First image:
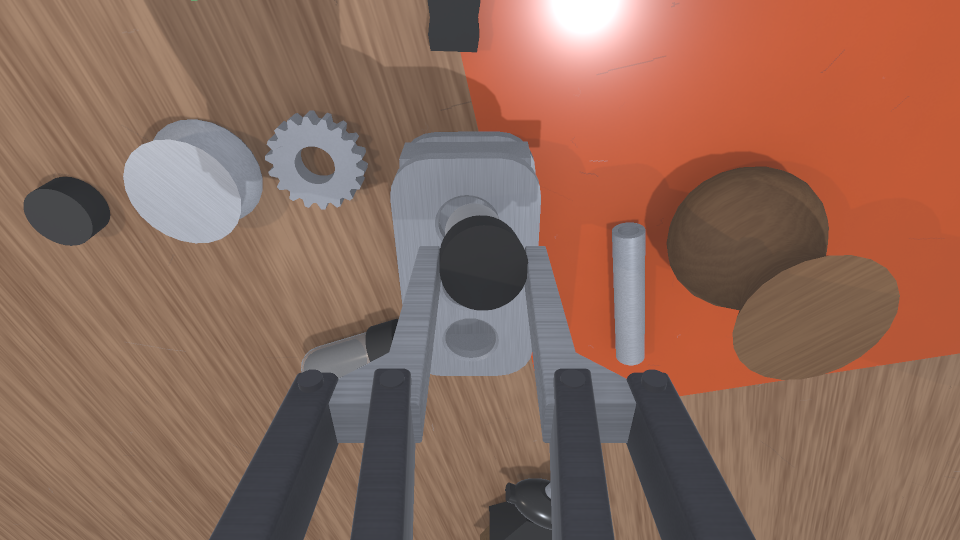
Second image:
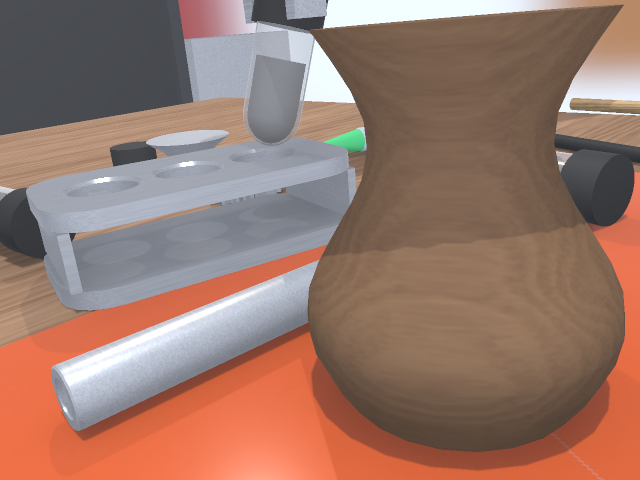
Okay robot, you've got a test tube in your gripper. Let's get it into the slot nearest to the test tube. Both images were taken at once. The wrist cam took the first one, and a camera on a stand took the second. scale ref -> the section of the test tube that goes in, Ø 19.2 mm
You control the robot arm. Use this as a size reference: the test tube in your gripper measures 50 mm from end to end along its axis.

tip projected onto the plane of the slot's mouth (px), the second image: [268, 154]

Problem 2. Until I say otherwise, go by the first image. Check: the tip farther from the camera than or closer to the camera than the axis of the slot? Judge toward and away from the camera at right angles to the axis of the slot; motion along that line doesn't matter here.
closer

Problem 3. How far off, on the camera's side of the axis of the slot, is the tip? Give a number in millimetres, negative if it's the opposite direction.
+1.4
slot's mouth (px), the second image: [262, 154]
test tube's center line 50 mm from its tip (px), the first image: [484, 268]
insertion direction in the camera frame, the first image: [0.00, -0.54, 0.84]
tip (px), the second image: [267, 144]
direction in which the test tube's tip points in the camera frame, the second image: [-0.19, 0.94, 0.27]

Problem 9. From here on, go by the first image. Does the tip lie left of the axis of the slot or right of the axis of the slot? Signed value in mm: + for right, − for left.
+1.7

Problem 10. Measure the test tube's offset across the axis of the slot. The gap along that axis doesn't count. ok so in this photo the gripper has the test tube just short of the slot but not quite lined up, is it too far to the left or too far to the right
too far to the right
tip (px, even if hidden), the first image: [472, 226]

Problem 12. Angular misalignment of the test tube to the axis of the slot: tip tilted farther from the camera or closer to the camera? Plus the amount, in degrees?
farther, 16 degrees

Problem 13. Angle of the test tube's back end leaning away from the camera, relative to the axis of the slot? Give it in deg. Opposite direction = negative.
-16
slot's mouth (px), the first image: [467, 225]
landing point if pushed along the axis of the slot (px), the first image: [472, 221]
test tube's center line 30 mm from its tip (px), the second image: [282, 52]
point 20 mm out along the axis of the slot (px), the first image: [465, 254]

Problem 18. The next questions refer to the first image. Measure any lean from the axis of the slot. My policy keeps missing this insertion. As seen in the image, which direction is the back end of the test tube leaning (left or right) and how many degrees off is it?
Right, 4 degrees

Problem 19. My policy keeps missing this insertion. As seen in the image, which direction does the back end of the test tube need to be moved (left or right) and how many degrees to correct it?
Left, 4 degrees
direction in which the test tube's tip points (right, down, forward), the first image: [-0.08, -0.30, 0.95]

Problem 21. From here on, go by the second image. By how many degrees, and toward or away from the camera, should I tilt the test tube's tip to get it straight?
2 degrees, away from the camera.

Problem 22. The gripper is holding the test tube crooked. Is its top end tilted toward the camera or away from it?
away

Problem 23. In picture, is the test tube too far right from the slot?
Yes

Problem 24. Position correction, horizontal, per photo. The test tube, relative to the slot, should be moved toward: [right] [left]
Left
